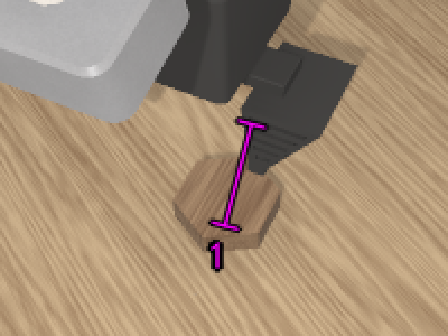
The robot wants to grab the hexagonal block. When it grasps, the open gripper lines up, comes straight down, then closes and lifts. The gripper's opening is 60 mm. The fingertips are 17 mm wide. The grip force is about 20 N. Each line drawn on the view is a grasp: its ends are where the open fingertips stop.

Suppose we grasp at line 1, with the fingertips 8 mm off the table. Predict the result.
A finger hits the hexagonal block on the way in.
